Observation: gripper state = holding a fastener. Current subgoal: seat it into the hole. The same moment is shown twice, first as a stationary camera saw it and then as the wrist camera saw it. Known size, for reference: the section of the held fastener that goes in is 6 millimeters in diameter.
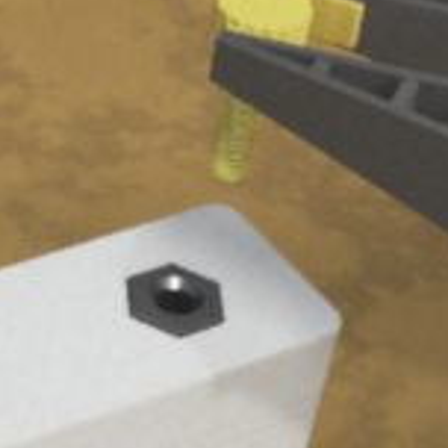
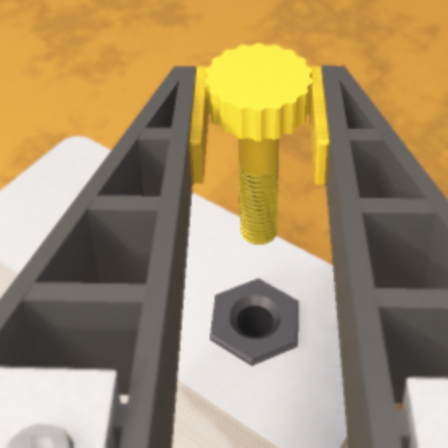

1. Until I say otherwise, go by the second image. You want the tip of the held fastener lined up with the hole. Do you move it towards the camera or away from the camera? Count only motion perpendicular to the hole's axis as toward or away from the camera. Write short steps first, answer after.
The second image: tip at (258, 231), hole at (255, 316)
The first image: tip at (226, 170), hole at (175, 295)
Let g be the gap along the axis, d the offset away from the second image's camera, and s the offset to the right in the second image
s ≈ 0.7 mm
In the second image it looks 12.8 mm out along the axis: 0.58 g + 0.81 d = 12.8
In the first image it looks 3.6 mm across the axis (right is positive): -0.97 d + 0.24 s = 3.6
Solving: g = 27.0 mm, d = -3.5 mm
Answer: away
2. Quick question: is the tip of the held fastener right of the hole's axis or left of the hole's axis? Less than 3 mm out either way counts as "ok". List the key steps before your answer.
Tip at (258, 231), hole at (255, 316)
Gap along the axis ≈ 27.0 mm
Pushed straight in, it lands at (259, 334)
Its miss has a component of 4.0 px right
Scale that way ≈ 5.6 px/mm
Offset = 4.0 / 5.6 = 0.7 mm
Answer: ok
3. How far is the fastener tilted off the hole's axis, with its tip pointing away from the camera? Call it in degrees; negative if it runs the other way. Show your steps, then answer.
If it were straight, the fastener would be seen about 41° from end-on
It's seen about 41° from end-on
Its top leans 41 - 41 = 0°
Answer: 0
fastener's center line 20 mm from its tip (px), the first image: (250, 65)
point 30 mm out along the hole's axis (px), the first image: (207, 149)
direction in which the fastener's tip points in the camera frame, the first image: [-0.09, 0.72, 0.69]
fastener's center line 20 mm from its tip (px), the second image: (258, 137)
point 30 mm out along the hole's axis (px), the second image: (254, 201)
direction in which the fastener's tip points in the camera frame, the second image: [0.05, 0.80, 0.60]
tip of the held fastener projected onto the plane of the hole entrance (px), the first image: (197, 301)
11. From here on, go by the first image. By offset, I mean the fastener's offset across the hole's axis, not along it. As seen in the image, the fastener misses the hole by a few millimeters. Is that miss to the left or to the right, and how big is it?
To the right, 3.6 mm
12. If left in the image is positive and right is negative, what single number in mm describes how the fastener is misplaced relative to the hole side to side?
-3.6 mm
